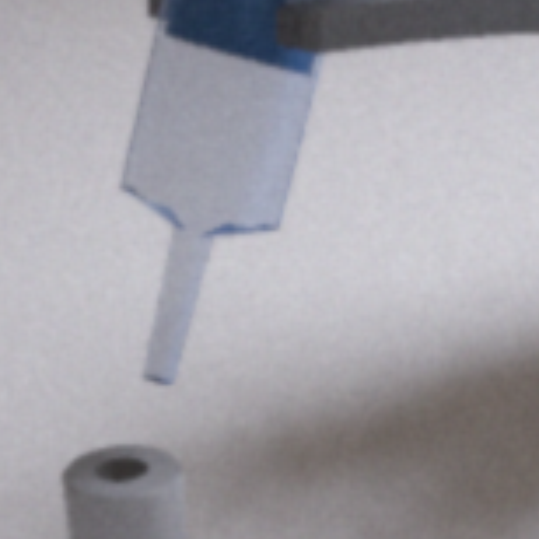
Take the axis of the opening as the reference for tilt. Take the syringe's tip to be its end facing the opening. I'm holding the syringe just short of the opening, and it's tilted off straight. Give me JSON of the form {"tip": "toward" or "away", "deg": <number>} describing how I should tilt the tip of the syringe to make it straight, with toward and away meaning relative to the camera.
{"tip": "away", "deg": 12}
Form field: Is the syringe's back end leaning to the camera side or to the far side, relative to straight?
The back end leans 12° to the far side.
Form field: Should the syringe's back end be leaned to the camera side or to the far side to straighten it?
The back end should be leaned 12° to the camera side.
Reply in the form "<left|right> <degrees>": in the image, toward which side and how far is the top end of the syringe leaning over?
right 18
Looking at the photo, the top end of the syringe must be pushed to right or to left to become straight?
left
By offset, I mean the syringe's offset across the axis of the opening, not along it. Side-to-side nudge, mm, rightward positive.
-6 mm
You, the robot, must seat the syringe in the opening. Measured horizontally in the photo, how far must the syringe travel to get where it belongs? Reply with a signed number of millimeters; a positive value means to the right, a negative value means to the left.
-6 mm
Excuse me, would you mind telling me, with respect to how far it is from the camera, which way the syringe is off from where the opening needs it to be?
Too far from the camera
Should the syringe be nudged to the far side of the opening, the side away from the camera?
No
